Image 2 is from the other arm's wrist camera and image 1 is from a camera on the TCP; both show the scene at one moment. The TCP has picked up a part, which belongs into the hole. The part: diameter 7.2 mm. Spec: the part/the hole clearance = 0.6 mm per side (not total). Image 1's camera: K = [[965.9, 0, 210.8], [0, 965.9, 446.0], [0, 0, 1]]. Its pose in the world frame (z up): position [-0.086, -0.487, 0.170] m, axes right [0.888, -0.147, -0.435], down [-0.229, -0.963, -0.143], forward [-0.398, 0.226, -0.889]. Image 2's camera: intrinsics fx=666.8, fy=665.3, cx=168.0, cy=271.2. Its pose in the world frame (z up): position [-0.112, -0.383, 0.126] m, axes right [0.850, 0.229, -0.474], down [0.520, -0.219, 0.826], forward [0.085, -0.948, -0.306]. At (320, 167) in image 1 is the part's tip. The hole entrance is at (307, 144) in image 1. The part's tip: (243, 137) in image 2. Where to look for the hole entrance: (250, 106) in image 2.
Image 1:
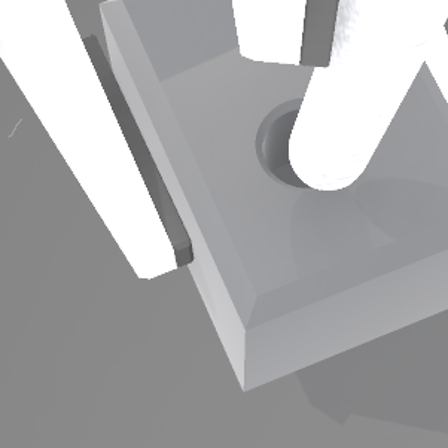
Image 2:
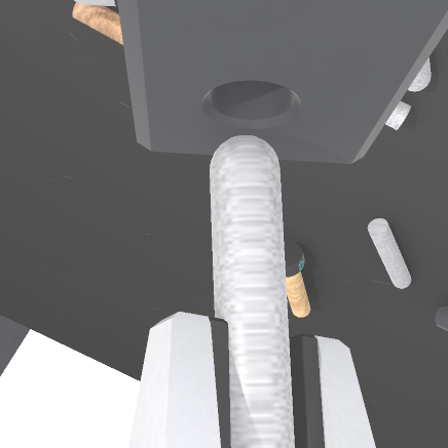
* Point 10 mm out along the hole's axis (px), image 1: (316, 81)
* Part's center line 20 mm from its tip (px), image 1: (379, 38)
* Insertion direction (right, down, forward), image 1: [0.02, 0.23, 0.97]
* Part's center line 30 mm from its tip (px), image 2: (256, 431)
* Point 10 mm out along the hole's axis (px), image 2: (246, 200)
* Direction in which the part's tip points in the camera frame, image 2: [-0.02, -0.99, 0.16]
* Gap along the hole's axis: 2 mm
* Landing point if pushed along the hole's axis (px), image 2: (243, 122)
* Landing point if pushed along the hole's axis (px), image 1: (319, 176)
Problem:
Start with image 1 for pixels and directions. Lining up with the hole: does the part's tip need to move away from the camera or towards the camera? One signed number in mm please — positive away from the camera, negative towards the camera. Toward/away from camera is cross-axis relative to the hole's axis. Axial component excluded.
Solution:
3
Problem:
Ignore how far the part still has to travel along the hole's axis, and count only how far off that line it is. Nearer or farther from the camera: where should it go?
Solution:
farther
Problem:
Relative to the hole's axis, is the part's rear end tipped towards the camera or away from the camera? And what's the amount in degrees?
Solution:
Towards, 1°
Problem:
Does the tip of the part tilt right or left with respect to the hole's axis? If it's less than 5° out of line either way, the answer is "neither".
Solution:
Left
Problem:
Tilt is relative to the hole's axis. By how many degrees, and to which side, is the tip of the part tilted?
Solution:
7° to the left
